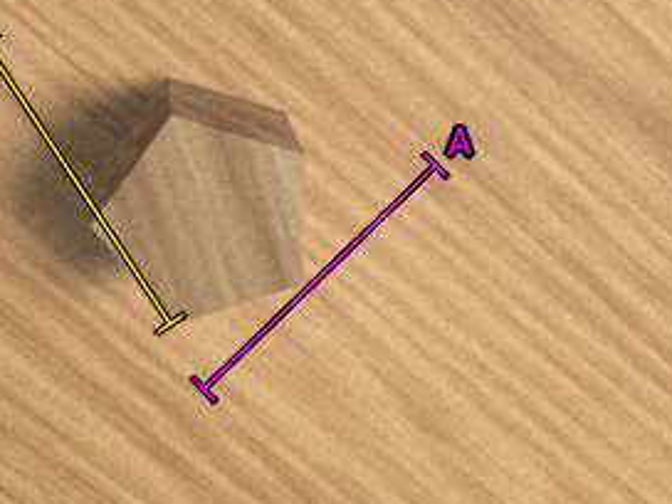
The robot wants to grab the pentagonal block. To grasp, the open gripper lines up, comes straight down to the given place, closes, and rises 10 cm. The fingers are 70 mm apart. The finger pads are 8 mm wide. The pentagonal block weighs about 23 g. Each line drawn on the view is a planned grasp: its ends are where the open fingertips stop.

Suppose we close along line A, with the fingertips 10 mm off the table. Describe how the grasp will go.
The fingers miss it, and close on air.
